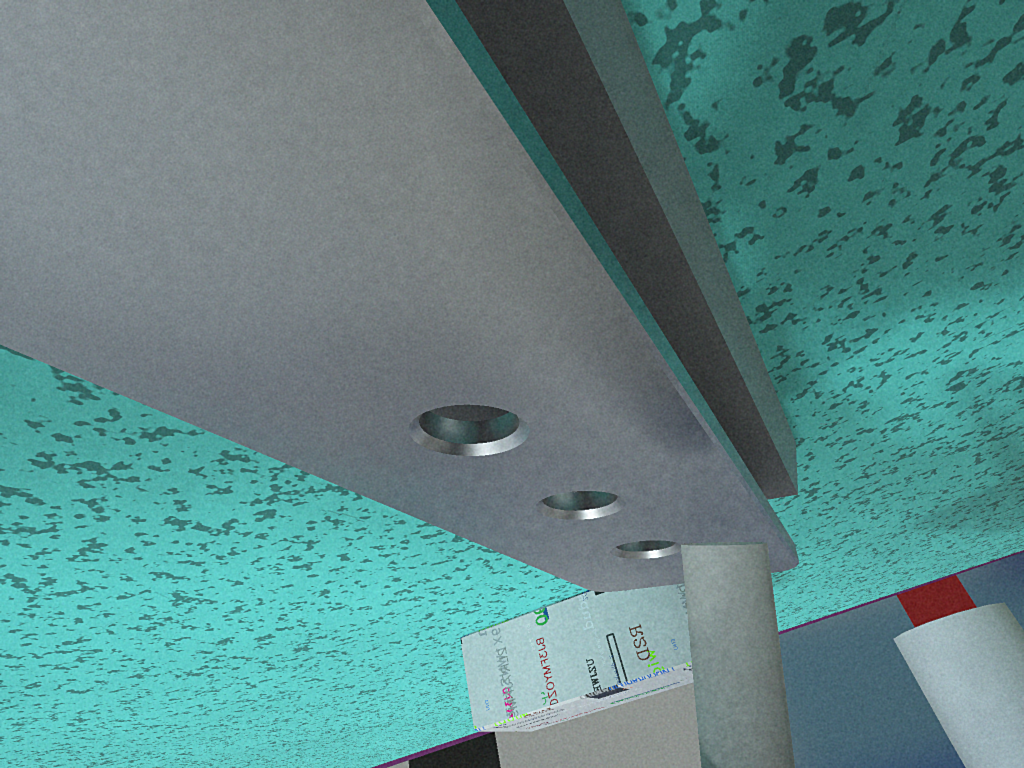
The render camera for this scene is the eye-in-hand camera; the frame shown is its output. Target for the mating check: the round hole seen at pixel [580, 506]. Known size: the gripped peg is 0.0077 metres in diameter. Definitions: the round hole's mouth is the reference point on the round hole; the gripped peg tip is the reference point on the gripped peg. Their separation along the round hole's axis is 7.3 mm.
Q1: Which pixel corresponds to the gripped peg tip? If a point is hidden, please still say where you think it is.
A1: (723, 543)

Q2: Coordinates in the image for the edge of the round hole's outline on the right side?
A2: (618, 502)

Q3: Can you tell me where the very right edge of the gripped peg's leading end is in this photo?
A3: (766, 542)

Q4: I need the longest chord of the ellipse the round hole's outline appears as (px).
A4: 76 px

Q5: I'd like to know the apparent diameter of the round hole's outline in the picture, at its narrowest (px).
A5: 24 px

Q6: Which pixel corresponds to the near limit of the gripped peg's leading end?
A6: (727, 545)

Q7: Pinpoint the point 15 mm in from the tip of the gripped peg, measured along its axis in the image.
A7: (742, 720)

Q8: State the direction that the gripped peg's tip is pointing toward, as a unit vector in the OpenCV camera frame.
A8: [-0.03, -0.97, 0.23]

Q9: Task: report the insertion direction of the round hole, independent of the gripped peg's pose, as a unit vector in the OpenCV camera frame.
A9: [-0.02, -0.87, 0.50]

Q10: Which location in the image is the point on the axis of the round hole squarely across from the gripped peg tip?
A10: (585, 571)

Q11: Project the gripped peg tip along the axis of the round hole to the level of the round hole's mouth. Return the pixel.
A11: (709, 470)

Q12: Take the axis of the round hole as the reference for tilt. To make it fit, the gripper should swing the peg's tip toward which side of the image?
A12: Left

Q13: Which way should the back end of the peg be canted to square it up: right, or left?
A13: It should be canted right.

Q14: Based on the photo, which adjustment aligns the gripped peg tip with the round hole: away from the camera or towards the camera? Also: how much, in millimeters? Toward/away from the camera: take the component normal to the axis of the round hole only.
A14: away, 8 mm

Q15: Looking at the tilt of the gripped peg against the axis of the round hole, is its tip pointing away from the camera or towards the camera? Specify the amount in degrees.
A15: towards, 16 degrees

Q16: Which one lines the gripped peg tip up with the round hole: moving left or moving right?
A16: left
